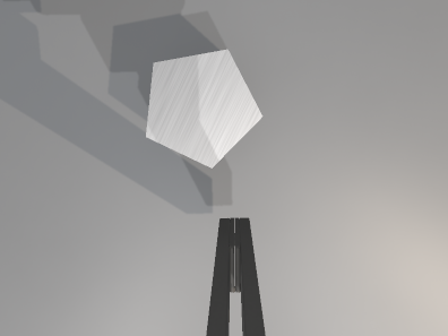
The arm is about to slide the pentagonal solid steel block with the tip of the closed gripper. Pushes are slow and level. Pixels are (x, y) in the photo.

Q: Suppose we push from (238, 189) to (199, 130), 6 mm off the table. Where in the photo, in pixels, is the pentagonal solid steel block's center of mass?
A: (203, 107)

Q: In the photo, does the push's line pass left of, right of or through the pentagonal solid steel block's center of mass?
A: Left of it

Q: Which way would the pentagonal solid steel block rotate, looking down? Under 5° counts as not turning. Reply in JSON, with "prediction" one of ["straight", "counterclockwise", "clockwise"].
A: {"prediction": "clockwise"}
